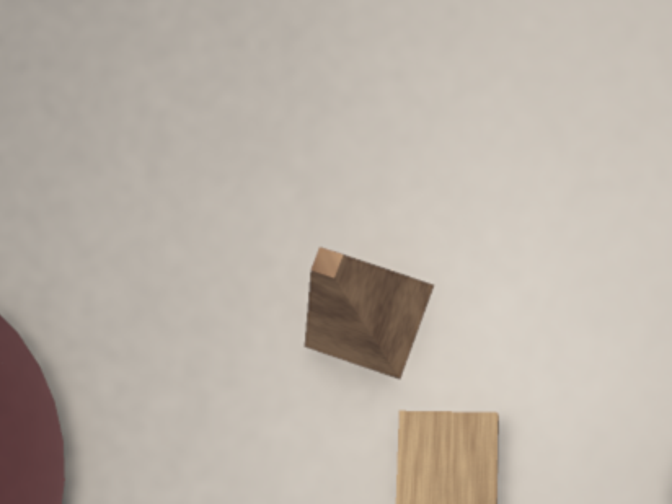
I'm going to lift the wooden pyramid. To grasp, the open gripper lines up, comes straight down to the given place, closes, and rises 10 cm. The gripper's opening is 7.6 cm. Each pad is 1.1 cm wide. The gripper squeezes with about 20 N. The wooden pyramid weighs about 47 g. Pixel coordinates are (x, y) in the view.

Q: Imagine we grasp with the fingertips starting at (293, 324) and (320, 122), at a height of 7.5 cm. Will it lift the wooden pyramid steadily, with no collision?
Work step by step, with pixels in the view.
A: Way in: clear.
The fingers overlap it by 0.8 cm from their tips.
They only catch its edge, so the first finger pushes it aside.
Answer: No
